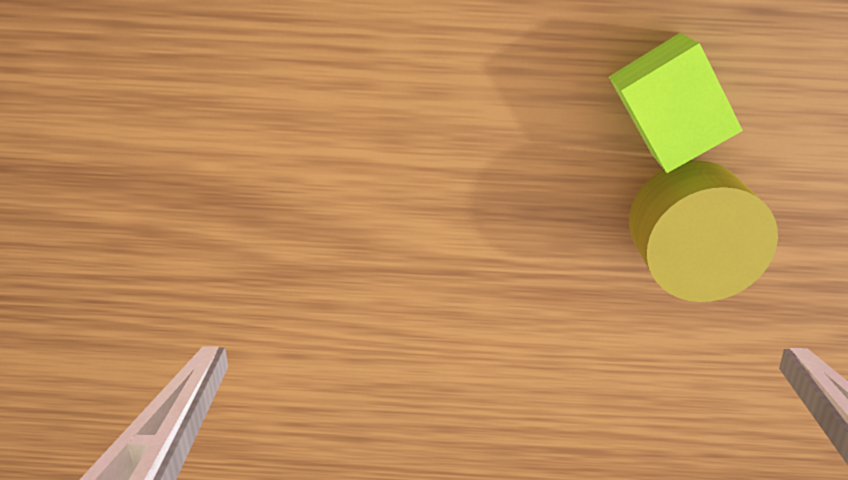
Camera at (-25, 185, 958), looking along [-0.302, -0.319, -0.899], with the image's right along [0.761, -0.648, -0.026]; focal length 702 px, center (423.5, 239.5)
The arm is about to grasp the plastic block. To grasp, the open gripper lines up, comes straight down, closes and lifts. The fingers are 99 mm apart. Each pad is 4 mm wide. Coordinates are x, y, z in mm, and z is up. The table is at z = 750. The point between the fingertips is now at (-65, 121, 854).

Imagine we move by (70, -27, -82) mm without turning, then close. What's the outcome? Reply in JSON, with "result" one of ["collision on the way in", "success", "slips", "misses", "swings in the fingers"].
{"result": "misses"}

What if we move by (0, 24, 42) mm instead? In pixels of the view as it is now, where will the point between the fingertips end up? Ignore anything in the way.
(401, 438)

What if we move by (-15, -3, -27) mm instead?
(444, 330)

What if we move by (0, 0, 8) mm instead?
(504, 384)

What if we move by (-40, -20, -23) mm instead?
(410, 443)
